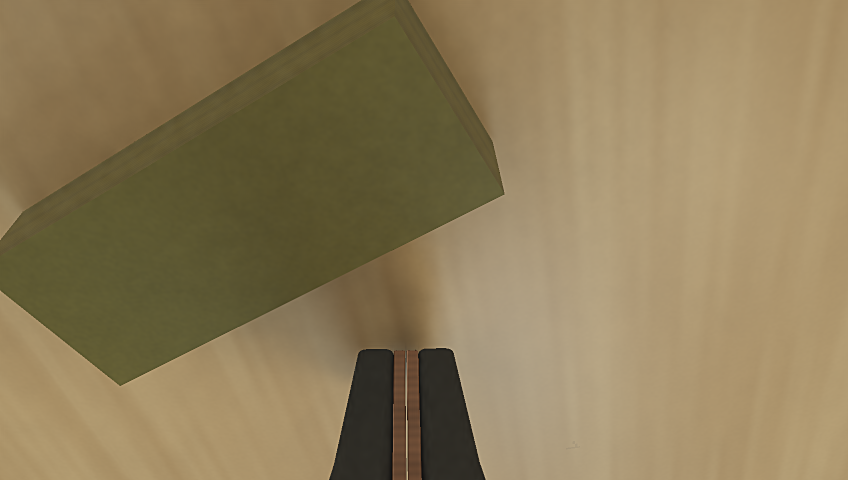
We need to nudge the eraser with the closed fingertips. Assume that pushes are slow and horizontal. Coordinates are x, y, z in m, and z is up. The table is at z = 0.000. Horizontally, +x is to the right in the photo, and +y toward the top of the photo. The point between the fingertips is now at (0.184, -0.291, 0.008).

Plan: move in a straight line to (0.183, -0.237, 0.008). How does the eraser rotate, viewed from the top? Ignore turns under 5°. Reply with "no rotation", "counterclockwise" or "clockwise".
counterclockwise
